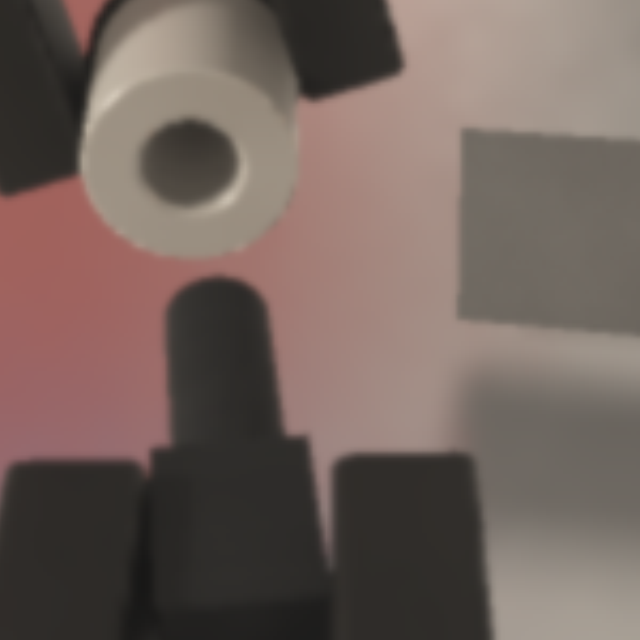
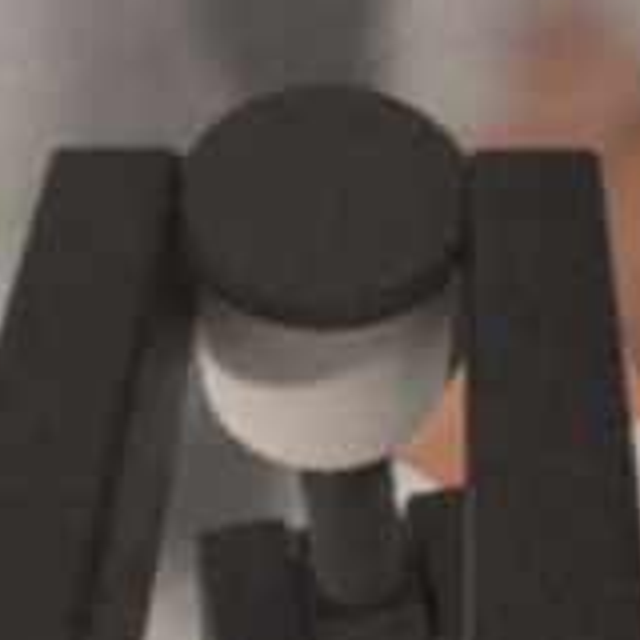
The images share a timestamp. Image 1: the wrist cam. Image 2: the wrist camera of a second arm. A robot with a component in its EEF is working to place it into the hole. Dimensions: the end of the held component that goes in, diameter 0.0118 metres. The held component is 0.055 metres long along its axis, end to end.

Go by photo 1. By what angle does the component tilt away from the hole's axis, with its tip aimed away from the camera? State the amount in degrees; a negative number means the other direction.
0.3
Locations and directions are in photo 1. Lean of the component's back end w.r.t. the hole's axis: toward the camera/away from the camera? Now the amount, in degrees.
toward, 0.3°
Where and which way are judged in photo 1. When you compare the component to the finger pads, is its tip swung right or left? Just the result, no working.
left
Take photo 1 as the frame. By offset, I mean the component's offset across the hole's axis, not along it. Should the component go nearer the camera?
Yes
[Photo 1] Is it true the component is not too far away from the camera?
No
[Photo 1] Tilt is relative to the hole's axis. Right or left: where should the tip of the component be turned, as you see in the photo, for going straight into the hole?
right
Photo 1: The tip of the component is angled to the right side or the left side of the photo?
It is angled to the left side.
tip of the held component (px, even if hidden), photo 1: (216, 312)
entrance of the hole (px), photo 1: (190, 168)
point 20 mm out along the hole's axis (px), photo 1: (185, 256)
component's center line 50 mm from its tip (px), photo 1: (245, 623)
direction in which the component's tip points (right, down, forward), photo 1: [-0.07, -0.59, 0.81]
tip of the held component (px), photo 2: (343, 441)
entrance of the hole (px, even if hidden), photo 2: (325, 363)
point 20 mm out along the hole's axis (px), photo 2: (325, 459)
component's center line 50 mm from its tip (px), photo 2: (363, 621)
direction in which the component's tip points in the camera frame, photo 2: [-0.06, -0.66, -0.75]
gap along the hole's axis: 24.5 mm
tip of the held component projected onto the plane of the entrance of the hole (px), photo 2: (345, 323)
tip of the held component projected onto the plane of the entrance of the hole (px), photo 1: (219, 200)
